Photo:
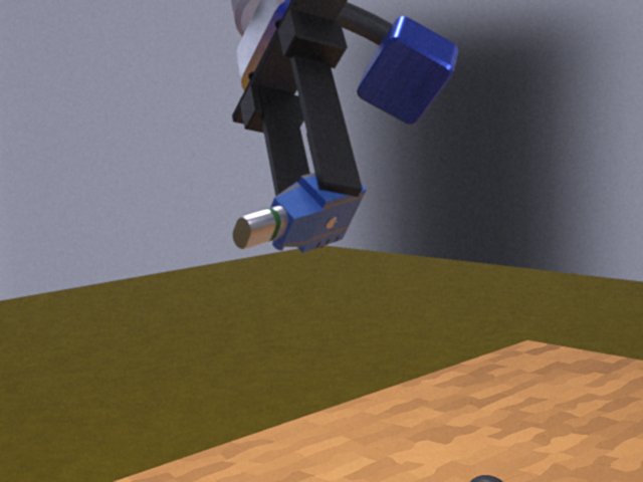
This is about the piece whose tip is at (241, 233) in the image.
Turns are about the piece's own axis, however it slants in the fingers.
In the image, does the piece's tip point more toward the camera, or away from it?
Toward
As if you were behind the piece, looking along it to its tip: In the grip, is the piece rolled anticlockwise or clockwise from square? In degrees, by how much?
8.2° clockwise
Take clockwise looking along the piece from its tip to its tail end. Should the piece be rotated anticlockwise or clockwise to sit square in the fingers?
Clockwise
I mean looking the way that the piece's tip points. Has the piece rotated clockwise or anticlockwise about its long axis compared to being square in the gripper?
Clockwise
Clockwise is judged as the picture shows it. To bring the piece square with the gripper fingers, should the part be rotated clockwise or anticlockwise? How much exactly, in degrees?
8.2° clockwise
